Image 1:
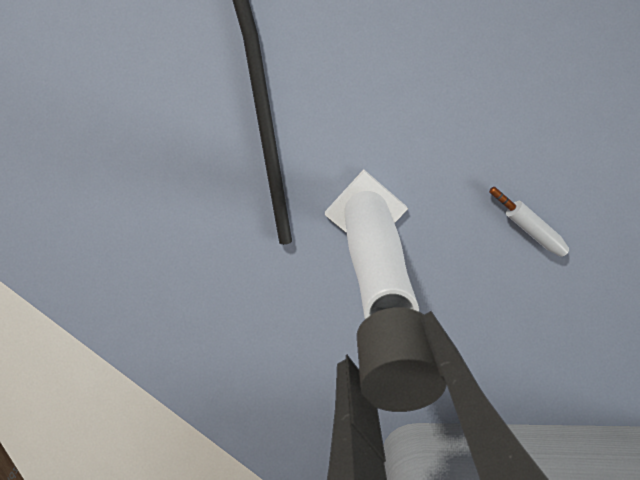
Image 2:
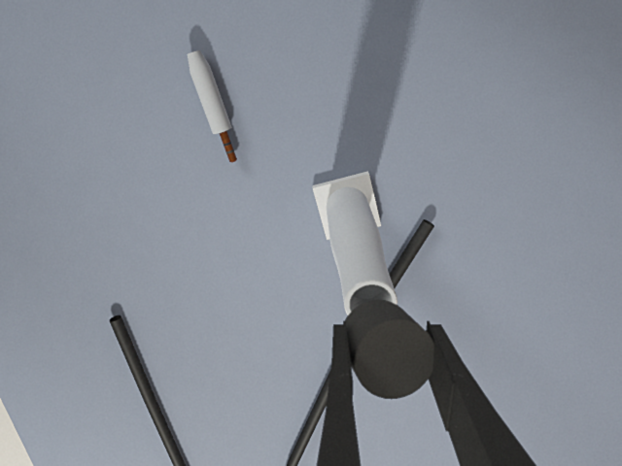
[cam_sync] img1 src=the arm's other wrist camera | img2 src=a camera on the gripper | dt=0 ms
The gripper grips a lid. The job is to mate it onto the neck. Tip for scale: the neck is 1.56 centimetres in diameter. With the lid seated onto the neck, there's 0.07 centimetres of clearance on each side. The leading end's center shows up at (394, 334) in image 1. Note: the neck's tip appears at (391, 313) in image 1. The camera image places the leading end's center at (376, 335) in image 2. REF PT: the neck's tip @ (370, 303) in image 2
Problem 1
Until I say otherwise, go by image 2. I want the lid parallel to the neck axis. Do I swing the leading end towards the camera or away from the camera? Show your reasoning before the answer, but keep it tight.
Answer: Leading end at (376, 335)
10 mm back along its center line: (387, 349)
If it were straight, that would be at (381, 357)
The difference has a component of 5.8 px towards the camera
At about 3.32 px/mm, that's 5.8 / 3.32 = 1.7 mm
Its tail end leans asin(1.7 / 10) = 10° that way, so its leading end points away from the camera
Answer: towards
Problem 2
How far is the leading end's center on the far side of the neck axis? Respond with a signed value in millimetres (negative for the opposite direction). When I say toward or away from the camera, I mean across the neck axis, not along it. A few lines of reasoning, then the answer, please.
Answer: Image 2: leading end at (376, 335), neck at (370, 303)
Image 1: leading end at (394, 334), neck at (391, 313)
Let g be the gap along the axis, d the offset away from image 2's camera, and s the offset to the right in image 2
s ≈ -0.6 mm
In image 2 it looks 8.4 mm out along the axis: 0.51 g + 0.86 d = 8.4
In image 1 it looks 5.4 mm out along the axis: 0.52 g - 0.71 d + 0.47 s = 5.4
Solving: g = 13.4 mm, d = 1.8 mm
Answer: 1.8
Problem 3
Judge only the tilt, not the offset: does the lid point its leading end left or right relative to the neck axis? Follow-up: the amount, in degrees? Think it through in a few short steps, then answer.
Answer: Leading end at (376, 335)
10 mm back along its center line: (387, 349)
If it were straight, that would be at (381, 357)
The difference has a component of 7.5 px right
At about 4.01 px/mm, that's 7.5 / 4.01 = 1.9 mm
Its tail end leans asin(1.9 / 10) = 11° that way, so its leading end points left
Answer: 11° left
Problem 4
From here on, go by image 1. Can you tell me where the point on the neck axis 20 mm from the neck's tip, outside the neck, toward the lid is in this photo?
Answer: (402, 354)
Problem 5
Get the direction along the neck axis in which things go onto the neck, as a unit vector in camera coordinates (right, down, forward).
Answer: [0.00, -0.39, 0.92]
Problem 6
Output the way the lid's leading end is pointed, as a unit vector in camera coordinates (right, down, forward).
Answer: [0.00, -0.61, 0.79]
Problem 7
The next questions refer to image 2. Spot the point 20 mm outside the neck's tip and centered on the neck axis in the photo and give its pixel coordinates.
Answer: (380, 343)
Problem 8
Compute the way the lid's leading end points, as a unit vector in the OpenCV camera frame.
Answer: [-0.15, -0.16, 0.98]
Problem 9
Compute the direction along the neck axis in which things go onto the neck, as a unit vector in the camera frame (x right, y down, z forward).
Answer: [-0.01, -0.38, 0.93]
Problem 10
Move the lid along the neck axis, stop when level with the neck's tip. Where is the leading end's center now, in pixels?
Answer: (370, 309)
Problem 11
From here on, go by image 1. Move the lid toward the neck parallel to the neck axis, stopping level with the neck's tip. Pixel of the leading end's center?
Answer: (388, 308)
